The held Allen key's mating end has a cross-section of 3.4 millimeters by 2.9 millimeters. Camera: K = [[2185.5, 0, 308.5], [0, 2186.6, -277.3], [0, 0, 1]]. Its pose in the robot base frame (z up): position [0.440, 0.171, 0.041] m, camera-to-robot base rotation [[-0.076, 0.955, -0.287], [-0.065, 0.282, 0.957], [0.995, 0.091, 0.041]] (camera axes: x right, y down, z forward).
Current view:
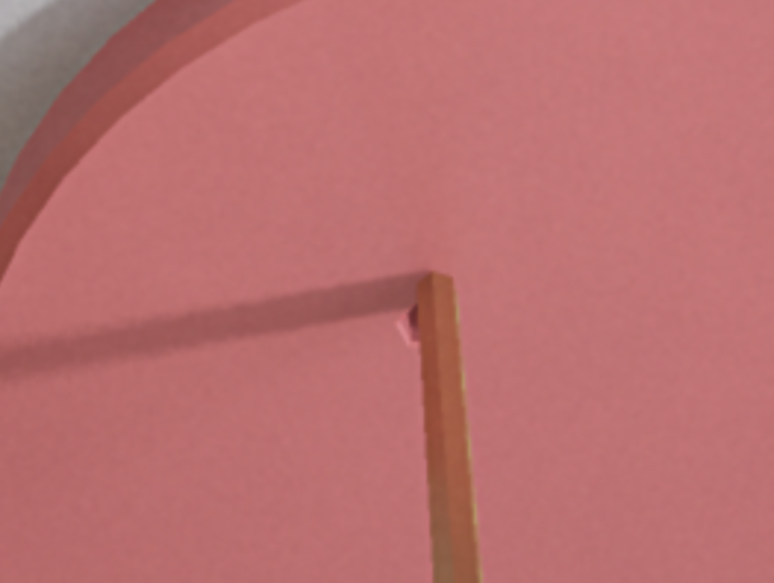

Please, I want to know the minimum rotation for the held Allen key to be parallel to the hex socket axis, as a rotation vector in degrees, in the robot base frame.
[-1, -1, 6]
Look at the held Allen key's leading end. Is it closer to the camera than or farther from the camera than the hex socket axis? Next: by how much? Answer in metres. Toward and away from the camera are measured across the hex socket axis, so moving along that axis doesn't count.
0.004 m closer
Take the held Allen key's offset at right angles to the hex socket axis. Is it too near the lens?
Yes
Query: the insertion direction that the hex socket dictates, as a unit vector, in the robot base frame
[-0.64, 0.77, 0.00]
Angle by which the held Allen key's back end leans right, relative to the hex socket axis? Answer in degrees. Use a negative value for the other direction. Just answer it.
-1
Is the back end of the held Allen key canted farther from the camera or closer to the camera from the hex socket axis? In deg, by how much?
6 deg closer
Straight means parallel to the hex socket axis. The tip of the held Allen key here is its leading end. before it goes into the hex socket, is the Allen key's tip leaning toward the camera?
no
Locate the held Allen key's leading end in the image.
(436, 288)
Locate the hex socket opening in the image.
(426, 326)
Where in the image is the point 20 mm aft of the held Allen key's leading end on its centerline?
(447, 441)
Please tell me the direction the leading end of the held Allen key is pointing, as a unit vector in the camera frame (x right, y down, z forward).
[0.02, -0.29, 0.96]
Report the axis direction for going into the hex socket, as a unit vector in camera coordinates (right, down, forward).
[0.00, -0.39, 0.92]
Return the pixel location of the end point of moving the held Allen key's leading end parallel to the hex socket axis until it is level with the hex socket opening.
(436, 285)
